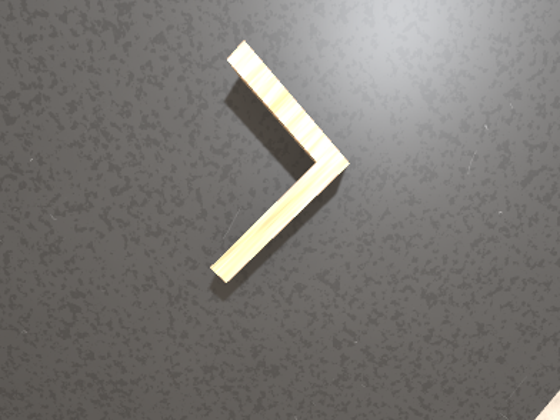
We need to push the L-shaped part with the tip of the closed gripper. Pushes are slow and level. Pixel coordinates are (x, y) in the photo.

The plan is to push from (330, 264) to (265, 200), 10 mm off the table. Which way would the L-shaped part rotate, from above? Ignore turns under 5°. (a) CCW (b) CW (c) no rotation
b
